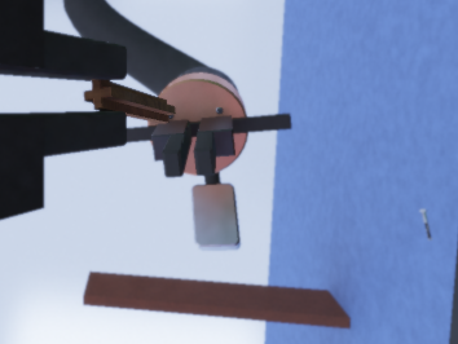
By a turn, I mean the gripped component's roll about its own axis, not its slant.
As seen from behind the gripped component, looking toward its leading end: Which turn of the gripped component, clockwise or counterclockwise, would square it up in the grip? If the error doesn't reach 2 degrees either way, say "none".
Clockwise
